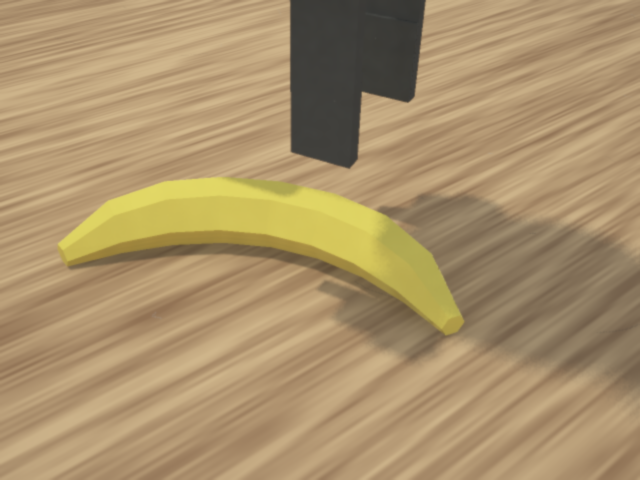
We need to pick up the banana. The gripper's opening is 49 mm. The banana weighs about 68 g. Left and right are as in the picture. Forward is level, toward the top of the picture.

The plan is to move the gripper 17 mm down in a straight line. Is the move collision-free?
Yes
